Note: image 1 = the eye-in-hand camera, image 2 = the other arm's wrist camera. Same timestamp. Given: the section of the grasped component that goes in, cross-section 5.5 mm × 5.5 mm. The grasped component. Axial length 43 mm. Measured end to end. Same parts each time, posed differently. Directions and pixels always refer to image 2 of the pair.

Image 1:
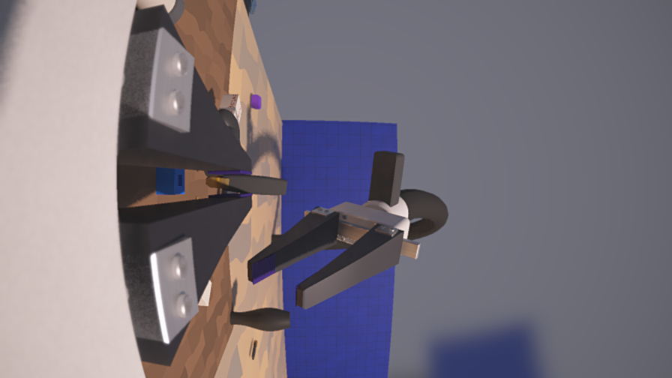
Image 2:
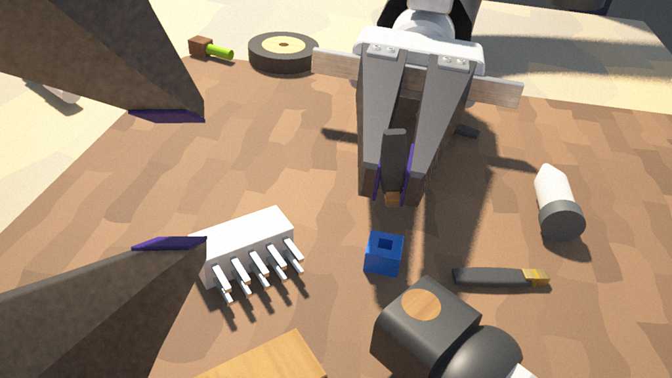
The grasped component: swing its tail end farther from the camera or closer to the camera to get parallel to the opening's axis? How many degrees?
farther, 13 degrees

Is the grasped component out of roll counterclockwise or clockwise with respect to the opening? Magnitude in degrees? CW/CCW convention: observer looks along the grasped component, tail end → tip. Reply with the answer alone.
counterclockwise, 12 degrees

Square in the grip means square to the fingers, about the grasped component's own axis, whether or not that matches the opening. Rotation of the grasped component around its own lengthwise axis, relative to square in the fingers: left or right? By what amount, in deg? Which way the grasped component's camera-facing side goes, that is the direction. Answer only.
right, 13 degrees
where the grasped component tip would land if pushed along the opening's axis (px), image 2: (386, 234)
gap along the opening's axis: 17.4 mm

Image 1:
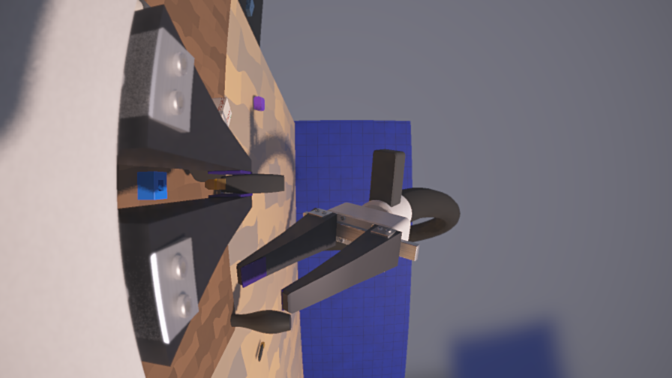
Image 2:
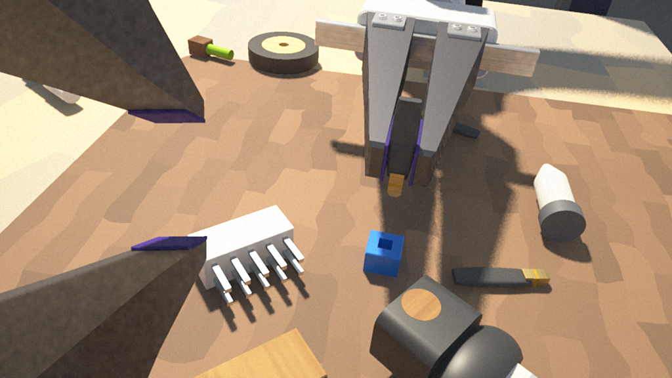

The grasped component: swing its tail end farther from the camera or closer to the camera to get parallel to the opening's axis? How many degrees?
0 degrees

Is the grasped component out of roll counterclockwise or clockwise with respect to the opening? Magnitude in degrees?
0 degrees

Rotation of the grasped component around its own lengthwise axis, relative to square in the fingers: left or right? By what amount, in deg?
0 degrees

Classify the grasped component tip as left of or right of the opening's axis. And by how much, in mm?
0.0 mm
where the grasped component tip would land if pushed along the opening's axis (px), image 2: (385, 243)
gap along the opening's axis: 28.1 mm

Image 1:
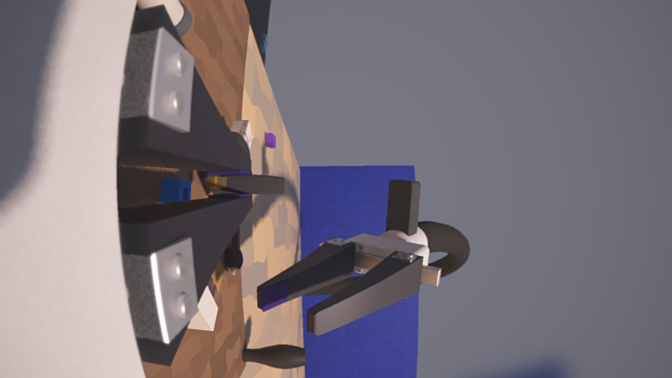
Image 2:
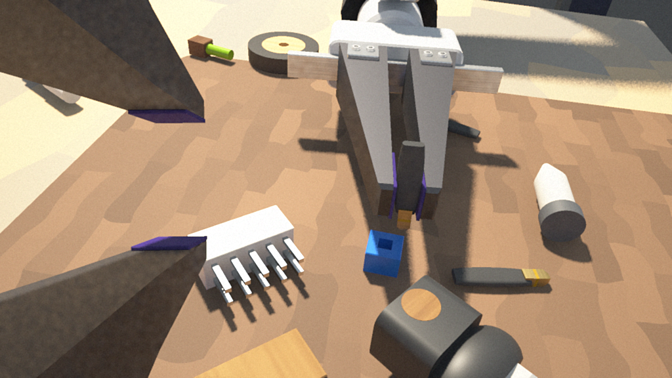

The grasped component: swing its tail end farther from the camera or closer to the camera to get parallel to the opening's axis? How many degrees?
farther, 2 degrees

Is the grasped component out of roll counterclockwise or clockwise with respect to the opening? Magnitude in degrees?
counterclockwise, 3 degrees

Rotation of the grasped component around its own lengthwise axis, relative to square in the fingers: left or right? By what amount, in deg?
left, 7 degrees

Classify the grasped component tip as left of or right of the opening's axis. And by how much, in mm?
right, 6.3 mm
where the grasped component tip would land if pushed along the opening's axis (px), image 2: (399, 247)
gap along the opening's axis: 11.6 mm

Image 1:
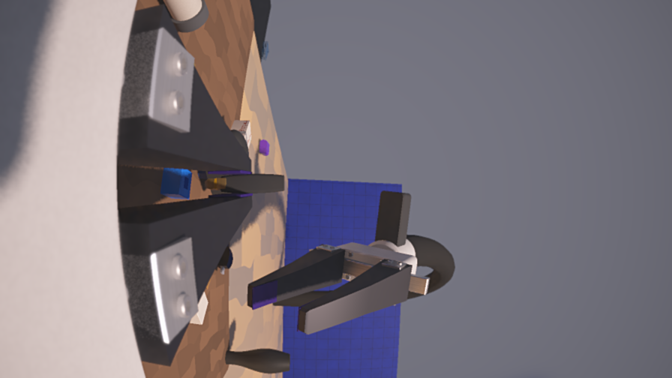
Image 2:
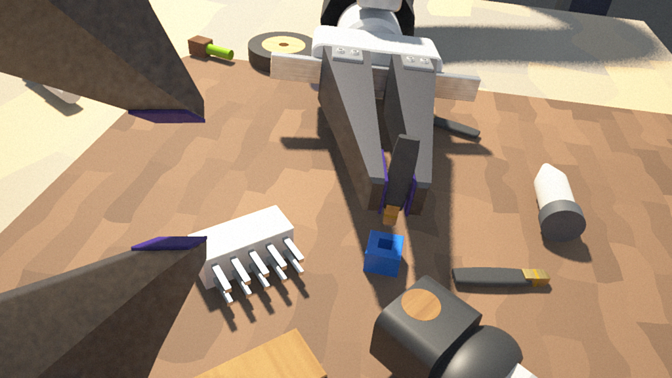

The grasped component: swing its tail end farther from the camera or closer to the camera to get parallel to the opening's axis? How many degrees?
closer, 3 degrees

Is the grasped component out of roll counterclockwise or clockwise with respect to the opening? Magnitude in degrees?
counterclockwise, 5 degrees

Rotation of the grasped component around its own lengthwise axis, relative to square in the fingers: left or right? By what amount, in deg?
left, 8 degrees

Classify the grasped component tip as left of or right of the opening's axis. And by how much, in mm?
left, 0.2 mm
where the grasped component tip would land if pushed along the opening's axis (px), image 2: (384, 243)
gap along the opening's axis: 11.5 mm
